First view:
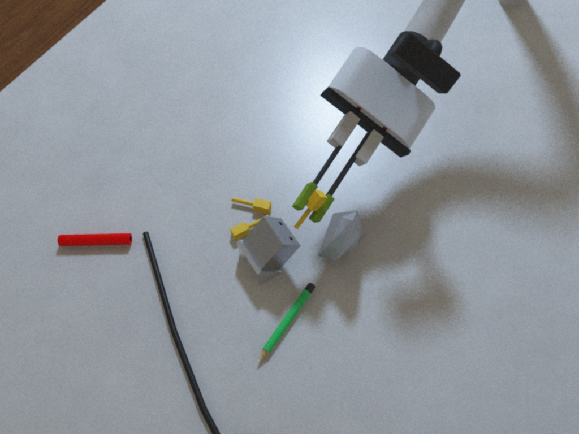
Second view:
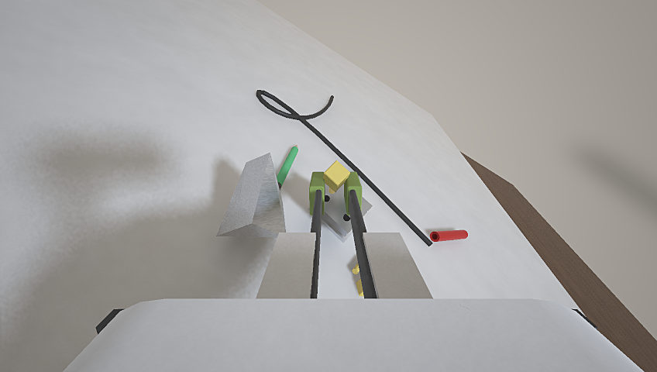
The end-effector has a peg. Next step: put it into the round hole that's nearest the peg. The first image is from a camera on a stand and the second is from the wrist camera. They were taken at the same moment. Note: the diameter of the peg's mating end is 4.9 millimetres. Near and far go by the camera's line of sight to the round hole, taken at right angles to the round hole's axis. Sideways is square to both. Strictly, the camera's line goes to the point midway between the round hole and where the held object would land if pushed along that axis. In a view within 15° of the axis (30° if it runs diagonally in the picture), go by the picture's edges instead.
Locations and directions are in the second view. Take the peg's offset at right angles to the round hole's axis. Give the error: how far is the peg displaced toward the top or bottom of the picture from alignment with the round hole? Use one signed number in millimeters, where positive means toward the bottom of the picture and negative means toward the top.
-3 mm

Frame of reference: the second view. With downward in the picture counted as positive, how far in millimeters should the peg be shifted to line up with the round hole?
+3 mm

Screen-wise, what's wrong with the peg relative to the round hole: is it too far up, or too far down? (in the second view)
It's too far up on the screen.

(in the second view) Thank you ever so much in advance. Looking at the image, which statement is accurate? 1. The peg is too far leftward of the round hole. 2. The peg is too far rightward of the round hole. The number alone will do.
2

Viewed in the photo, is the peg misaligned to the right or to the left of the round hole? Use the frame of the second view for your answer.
Right

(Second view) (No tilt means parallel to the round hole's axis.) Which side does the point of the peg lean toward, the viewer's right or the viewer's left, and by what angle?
The viewer's left, 3°

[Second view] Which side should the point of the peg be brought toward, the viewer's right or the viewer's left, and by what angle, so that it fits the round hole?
The viewer's right, 3°

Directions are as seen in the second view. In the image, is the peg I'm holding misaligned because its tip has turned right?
No
